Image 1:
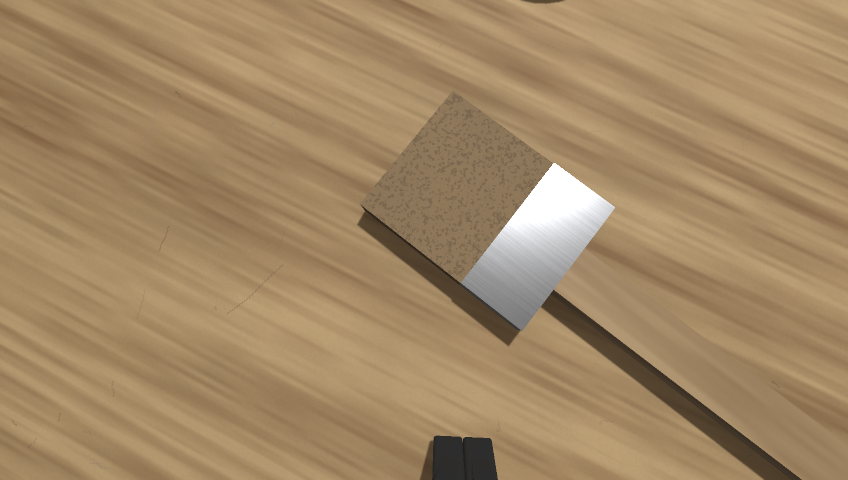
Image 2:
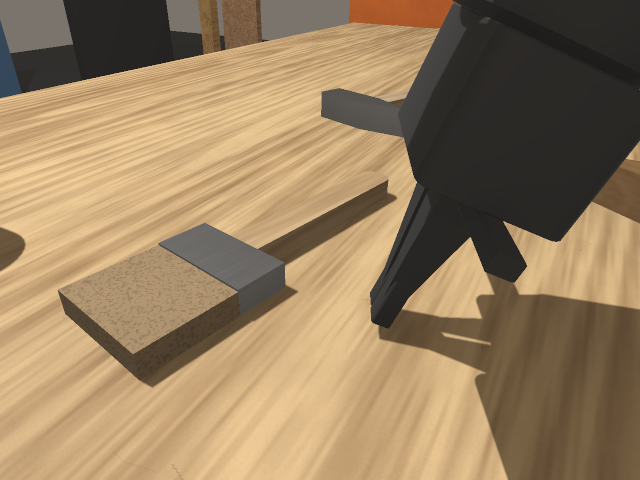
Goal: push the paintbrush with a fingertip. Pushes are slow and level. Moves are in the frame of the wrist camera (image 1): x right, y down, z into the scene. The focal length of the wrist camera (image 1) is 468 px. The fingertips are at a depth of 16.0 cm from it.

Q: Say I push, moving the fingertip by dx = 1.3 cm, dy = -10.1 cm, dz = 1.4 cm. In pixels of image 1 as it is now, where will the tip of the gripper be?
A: (494, 158)

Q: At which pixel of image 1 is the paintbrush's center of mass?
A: (561, 267)

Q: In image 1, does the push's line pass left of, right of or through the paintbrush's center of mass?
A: Left of it

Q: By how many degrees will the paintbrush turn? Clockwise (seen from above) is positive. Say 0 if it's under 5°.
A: 26

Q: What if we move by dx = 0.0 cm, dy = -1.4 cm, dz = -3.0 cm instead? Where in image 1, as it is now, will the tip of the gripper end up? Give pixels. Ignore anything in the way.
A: (470, 441)
